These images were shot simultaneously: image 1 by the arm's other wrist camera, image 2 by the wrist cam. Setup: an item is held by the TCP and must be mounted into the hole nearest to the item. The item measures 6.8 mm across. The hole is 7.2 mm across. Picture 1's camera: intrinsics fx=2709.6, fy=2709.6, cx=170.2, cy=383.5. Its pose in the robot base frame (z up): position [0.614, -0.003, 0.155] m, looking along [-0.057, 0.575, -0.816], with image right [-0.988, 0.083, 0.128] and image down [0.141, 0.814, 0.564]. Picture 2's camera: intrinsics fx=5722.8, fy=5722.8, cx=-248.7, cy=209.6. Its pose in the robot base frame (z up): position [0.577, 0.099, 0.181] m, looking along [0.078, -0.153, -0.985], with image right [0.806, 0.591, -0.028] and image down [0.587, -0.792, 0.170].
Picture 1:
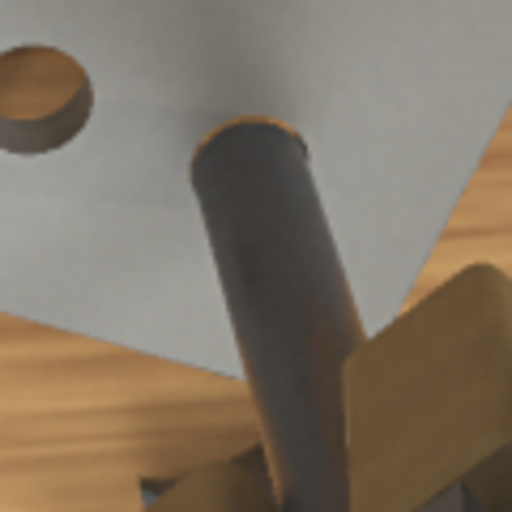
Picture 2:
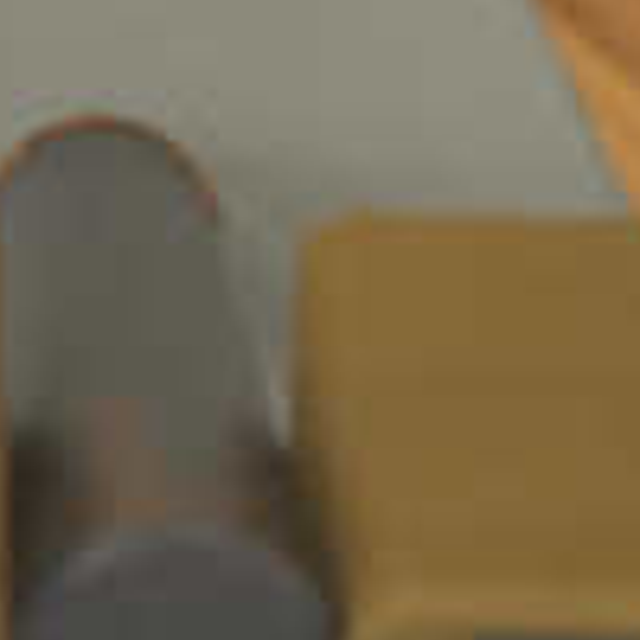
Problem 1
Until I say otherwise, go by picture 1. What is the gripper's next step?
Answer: It's lined up and straight, so push it straight in.
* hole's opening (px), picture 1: (249, 168)
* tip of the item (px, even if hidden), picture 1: (248, 168)
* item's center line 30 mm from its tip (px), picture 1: (339, 466)
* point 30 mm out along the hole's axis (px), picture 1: (340, 466)
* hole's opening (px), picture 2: (98, 238)
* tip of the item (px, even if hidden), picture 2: (98, 243)
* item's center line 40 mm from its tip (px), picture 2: (154, 560)
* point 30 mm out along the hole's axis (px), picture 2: (137, 457)
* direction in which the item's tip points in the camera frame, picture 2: [0.03, -0.17, 0.99]
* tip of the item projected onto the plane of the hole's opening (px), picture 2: (97, 242)
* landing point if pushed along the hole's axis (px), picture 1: (248, 166)
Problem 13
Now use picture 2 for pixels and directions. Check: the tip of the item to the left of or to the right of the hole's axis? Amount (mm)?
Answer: 0.0 mm
